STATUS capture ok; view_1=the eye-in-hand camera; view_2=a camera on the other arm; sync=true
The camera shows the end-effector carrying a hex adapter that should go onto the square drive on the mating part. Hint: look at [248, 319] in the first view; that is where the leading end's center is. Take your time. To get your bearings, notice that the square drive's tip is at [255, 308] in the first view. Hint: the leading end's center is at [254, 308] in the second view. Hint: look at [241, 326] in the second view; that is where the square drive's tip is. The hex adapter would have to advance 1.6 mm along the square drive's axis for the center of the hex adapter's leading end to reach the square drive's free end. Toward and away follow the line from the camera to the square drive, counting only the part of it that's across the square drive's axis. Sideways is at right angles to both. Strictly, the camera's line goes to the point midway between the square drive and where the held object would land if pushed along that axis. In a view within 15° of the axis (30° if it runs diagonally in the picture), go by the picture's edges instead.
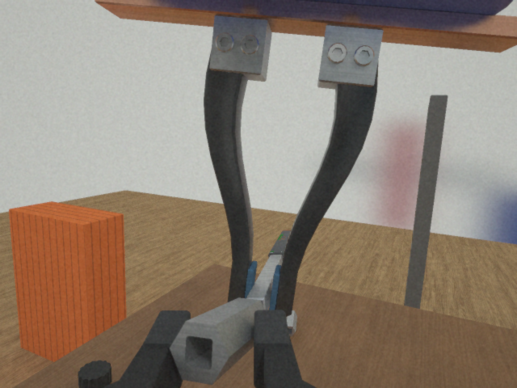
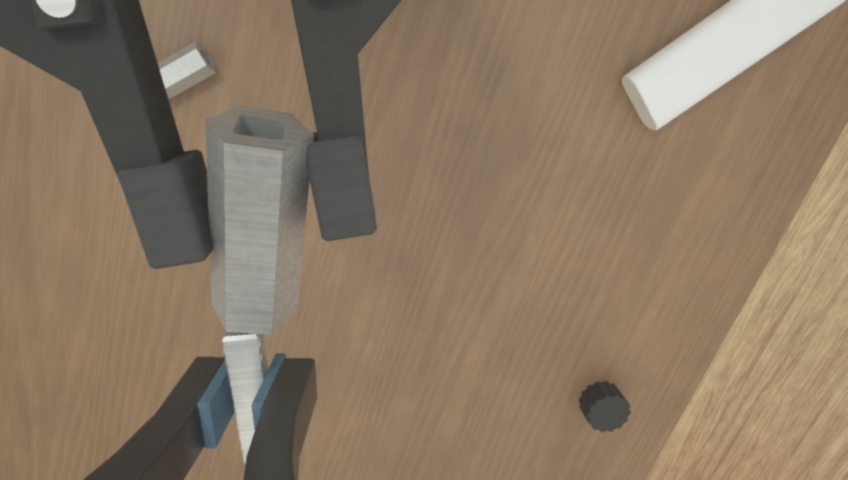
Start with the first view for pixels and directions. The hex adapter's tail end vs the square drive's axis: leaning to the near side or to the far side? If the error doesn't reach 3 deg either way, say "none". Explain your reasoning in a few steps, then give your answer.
Leading end at [248, 319]
30 mm back along its center line: [209, 345]
If it were straight, that would be at [227, 365]
The difference has a component of 8.8 px to the near side
At about 3.93 px/mm, that's 8.8 / 3.93 = 2.2 mm
Its tail end leans asin(2.2 / 30) = 4° that way, so its leading end points to the far side
So: Near side

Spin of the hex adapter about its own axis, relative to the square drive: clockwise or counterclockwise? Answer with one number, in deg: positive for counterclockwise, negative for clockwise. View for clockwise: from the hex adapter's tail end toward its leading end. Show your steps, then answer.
Across its leading end, its midline runs from [247, 340] to [249, 298]
Matched to the square drive, that would run from [249, 340] to [248, 298]
So it's rolled about 4° clockwise
So: -4

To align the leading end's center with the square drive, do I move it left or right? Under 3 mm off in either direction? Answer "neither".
neither

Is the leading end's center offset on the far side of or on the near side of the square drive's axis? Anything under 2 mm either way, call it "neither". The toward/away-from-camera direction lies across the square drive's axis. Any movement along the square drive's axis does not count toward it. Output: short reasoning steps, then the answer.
The first view: leading end at [248, 319], square drive at [255, 308]
The second view: leading end at [254, 308], square drive at [241, 326]
Let g be the gap along the axis, d the offset away from the first view's camera, and s the offset to the right in the first view
s ≈ -0.5 mm
In the first view it looks 4.1 mm out along the axis: 0.36 g + 0.93 d + 0.01 s = 4.1
In the second view it looks 2.8 mm out along the axis: 0.81 g + 0.46 d + 0.37 s = 2.8
Solving: g = 1.5 mm, d = 3.8 mm
So: Far side

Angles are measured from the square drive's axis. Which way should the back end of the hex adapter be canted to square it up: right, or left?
It should be canted right.
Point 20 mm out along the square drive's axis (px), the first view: [244, 333]
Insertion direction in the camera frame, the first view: [0.15, -0.03, 0.99]
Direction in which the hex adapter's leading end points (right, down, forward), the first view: [0.30, 0.12, 0.95]
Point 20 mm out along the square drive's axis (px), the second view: [226, 226]
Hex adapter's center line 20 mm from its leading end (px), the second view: [257, 218]
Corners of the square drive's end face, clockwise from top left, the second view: [228, 318], [258, 316], [256, 334], [224, 337]
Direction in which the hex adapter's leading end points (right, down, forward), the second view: [-0.21, 0.80, 0.56]
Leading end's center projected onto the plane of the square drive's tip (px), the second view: [255, 315]
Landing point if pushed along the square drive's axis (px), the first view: [249, 317]

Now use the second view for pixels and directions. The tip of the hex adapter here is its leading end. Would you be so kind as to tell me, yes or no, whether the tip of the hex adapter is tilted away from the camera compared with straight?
Yes

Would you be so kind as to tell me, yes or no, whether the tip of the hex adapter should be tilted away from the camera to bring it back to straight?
No

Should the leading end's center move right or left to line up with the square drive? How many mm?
2.7 mm left

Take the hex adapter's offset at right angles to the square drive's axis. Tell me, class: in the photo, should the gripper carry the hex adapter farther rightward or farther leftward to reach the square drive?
It should carry it farther leftward.
